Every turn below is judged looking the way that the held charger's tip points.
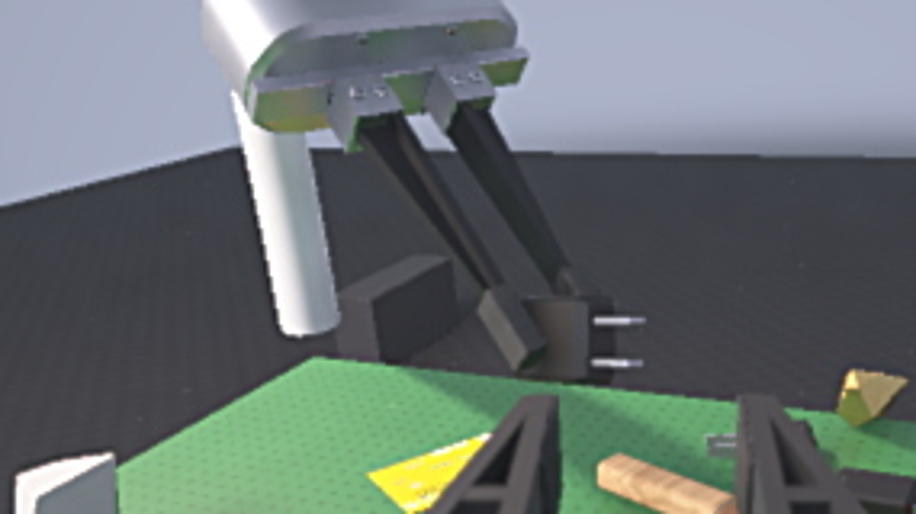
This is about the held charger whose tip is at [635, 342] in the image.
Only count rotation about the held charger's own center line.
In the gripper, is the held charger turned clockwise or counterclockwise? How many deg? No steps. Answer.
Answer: 17° counterclockwise
